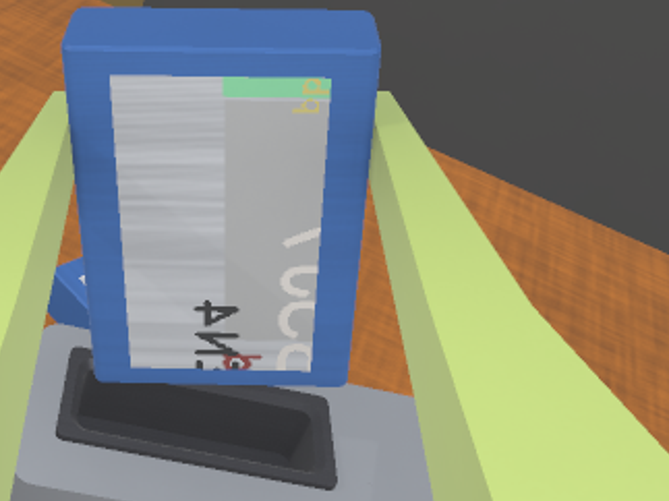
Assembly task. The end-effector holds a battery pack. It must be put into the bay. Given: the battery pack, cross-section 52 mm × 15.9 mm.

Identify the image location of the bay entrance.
(201, 414)
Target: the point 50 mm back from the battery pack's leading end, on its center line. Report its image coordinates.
(221, 161)
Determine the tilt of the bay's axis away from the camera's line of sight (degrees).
42 deg
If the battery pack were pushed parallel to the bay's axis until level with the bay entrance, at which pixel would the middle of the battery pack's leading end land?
(201, 405)
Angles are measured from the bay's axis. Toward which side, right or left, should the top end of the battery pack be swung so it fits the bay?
right
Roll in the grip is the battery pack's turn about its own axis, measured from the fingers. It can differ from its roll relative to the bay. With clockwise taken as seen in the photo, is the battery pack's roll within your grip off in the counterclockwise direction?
No
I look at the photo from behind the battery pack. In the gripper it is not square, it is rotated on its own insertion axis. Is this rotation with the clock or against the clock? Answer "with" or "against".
with
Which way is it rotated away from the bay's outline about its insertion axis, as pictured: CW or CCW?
CW
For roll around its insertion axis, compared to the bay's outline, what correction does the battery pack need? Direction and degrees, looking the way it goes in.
Counterclockwise 2°
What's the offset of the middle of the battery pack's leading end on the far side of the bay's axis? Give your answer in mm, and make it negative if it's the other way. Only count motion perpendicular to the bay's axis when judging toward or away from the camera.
2
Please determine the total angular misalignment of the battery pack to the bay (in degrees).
16 deg
